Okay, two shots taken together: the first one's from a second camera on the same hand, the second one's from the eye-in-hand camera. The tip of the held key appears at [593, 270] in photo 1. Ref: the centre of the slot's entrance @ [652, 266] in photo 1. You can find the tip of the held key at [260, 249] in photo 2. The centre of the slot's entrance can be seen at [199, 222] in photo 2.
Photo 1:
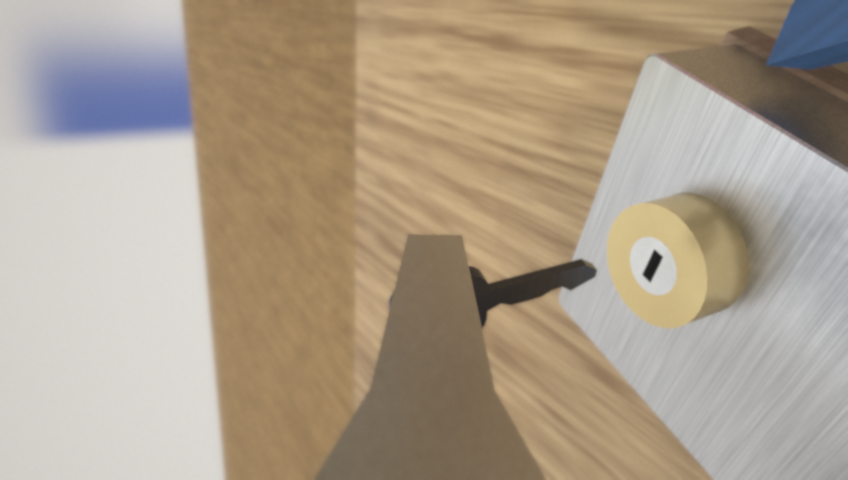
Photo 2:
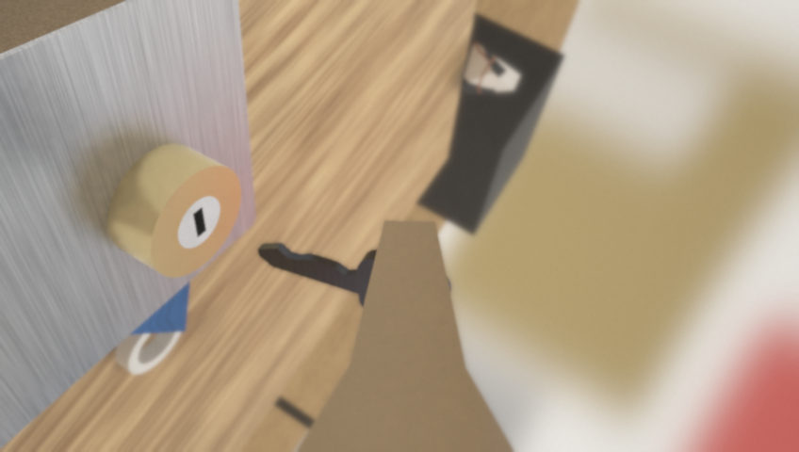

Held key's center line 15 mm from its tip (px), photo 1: [527, 288]
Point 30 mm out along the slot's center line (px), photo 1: [539, 301]
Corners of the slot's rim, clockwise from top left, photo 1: [654, 248], [663, 256], [650, 283], [642, 274]
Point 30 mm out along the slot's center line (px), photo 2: [310, 284]
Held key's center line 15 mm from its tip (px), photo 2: [321, 268]
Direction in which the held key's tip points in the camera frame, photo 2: [-0.93, -0.26, 0.28]
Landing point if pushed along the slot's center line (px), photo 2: [208, 220]
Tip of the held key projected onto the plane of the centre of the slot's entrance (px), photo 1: [646, 254]
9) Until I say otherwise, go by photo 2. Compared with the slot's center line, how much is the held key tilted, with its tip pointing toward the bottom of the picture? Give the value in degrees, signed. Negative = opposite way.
+11
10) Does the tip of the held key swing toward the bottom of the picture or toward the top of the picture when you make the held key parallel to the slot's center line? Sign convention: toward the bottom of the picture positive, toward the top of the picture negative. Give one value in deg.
-11
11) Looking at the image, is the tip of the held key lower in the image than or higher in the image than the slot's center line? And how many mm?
Higher, 1.3 mm
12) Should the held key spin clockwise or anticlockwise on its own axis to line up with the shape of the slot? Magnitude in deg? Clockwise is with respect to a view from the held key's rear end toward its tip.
0°
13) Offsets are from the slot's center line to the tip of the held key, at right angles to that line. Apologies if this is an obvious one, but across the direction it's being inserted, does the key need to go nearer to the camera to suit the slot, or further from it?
nearer
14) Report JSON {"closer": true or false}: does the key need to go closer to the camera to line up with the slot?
{"closer": true}
